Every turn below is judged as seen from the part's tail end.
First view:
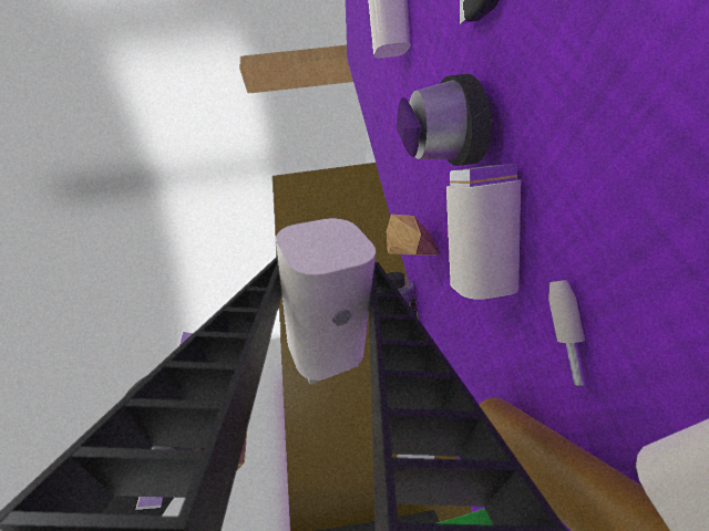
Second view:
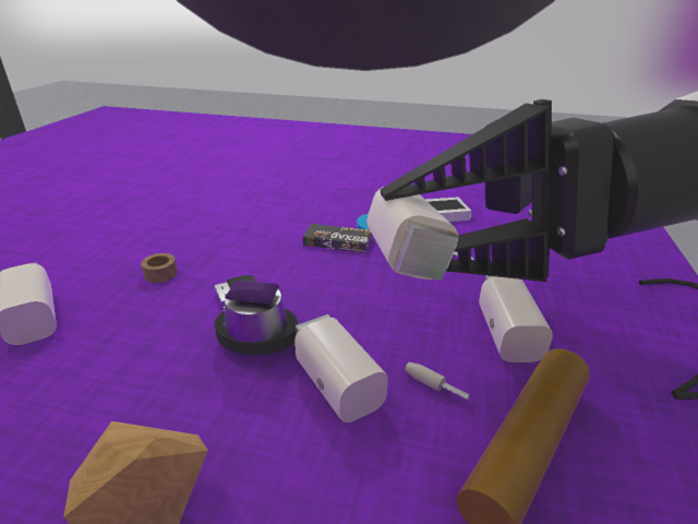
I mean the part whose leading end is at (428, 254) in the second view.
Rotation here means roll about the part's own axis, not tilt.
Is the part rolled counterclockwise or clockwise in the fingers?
counterclockwise
